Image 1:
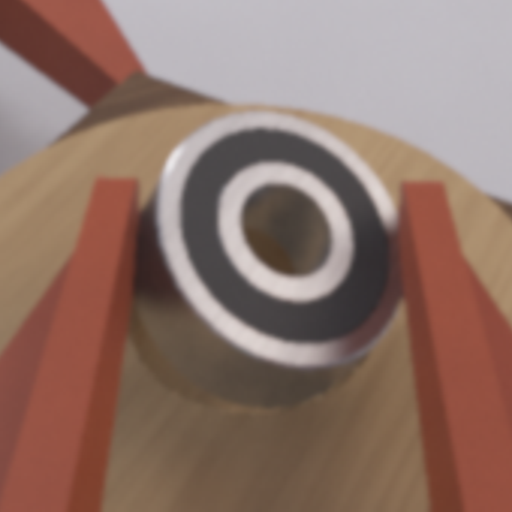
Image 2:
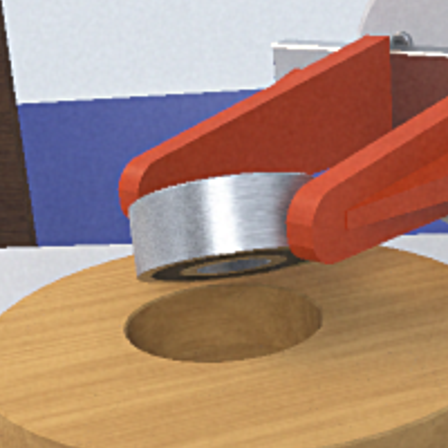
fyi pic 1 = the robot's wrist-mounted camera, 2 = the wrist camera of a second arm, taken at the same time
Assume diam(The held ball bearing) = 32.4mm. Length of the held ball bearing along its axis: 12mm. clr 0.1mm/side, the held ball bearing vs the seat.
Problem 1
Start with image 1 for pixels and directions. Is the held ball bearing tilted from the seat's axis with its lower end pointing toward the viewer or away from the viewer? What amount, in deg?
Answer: 20 deg away
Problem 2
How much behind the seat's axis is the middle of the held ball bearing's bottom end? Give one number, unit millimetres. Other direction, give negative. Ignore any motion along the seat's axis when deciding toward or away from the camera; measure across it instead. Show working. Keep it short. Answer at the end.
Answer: Image 1: lower end at (251, 273), seat at (252, 304)
Image 2: lower end at (233, 266), seat at (223, 319)
Let g be the gap along the axis, d the offset away from image 1's camera, and s the offset to the right in image 1
s ≈ -0.2 mm
In image 1 it looks 3.6 mm out along the axis: 0.71 g + 0.7 d = 3.6
In image 2 it looks 8.7 mm out along the axis: 0.92 g - 0.29 d + 0.26 s = 8.7
Solving: g = 8.4 mm, d = -3.4 mm
=> -3.4
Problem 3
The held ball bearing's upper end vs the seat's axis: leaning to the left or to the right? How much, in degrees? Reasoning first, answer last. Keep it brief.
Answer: Lower end at (251, 273)
10 mm back along its center line: (281, 235)
If it were straight, that would be at (252, 209)
The difference has a component of 29.1 px to the right
At about 8.17 px/mm, that's 29.1 / 8.17 = 3.6 mm
Its upper end leans asin(3.6 / 10) = 21° that way, so its lower end points to the left
=> 21 deg right
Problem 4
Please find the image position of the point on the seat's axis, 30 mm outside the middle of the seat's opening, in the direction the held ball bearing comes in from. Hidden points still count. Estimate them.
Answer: (254, 114)
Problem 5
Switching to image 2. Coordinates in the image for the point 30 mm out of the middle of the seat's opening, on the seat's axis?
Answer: (209, 143)
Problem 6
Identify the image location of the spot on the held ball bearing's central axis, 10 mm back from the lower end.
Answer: (225, 207)
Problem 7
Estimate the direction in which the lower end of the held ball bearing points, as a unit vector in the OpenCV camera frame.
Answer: [0.12, 0.99, -0.08]
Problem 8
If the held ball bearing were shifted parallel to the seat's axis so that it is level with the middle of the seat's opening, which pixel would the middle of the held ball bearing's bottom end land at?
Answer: (236, 313)
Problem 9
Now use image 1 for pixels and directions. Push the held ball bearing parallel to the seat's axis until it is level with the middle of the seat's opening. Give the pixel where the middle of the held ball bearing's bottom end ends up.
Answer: (251, 325)
